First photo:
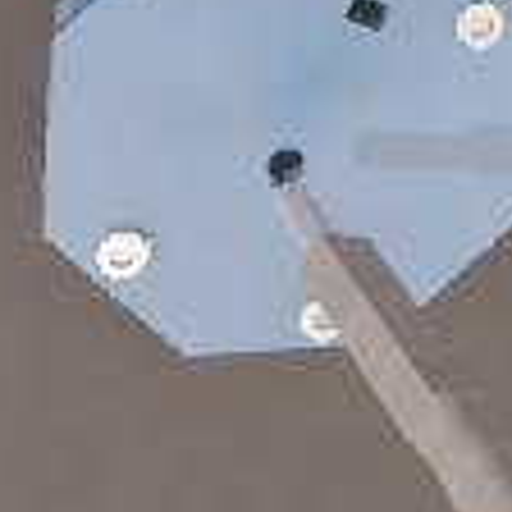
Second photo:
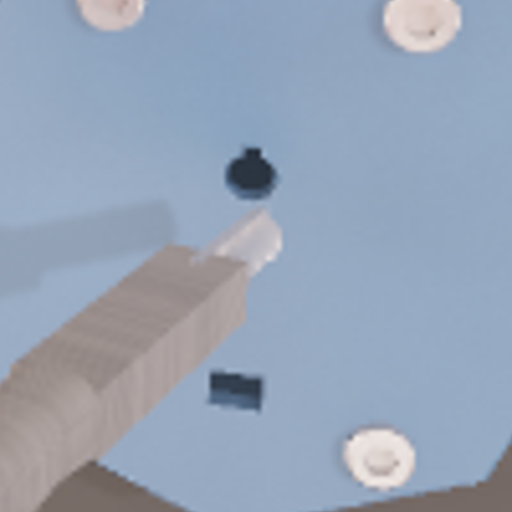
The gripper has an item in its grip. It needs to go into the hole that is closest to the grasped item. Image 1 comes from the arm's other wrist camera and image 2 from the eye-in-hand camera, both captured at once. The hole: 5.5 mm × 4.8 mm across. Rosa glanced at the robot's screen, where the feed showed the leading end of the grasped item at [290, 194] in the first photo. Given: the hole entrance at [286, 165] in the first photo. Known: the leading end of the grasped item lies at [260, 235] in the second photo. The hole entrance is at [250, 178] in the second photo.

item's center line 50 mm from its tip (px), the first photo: [498, 490]
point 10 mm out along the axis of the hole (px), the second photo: [248, 214]
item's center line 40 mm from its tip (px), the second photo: [52, 413]
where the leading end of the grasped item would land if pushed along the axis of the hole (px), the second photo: [262, 194]
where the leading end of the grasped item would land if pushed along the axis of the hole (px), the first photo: [283, 152]
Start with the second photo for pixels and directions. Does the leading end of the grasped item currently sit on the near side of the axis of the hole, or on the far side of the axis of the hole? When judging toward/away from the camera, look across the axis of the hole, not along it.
far side
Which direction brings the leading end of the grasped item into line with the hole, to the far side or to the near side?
near side
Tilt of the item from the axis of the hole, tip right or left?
right
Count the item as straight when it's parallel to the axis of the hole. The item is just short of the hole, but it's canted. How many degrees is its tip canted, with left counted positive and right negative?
-20°
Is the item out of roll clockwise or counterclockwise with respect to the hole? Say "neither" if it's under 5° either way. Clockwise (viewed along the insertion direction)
neither
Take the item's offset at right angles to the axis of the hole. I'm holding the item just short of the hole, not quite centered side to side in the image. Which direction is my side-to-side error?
Rightward.
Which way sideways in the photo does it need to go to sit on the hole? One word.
left
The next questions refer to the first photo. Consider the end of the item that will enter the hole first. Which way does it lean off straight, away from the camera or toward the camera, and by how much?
Toward the camera, 11°
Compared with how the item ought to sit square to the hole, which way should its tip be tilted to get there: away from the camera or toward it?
Away from the camera
